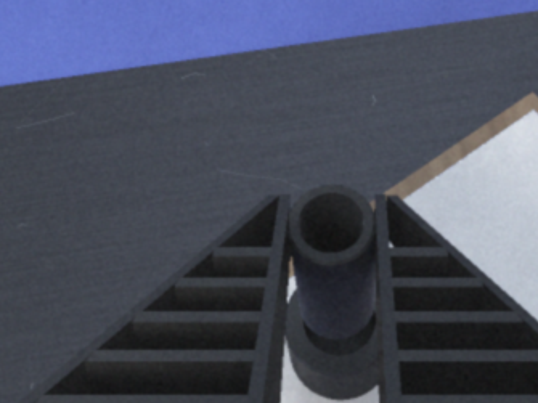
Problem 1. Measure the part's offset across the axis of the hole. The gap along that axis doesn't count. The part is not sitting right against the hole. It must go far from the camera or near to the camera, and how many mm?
Far from the camera, by 1.7 mm.

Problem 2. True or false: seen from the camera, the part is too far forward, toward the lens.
True
